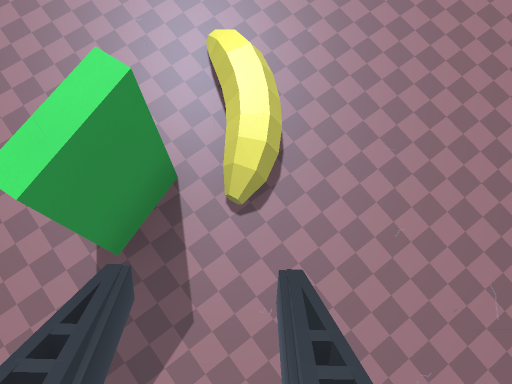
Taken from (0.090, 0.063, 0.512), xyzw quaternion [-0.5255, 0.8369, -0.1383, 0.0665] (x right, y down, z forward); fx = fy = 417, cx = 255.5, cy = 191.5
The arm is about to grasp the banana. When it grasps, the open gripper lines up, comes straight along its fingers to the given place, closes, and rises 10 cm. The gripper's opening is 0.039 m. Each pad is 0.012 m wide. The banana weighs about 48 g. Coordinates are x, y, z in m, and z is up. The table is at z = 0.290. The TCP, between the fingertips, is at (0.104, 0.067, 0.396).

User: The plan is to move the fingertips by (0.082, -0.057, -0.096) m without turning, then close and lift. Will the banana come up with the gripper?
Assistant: Yes
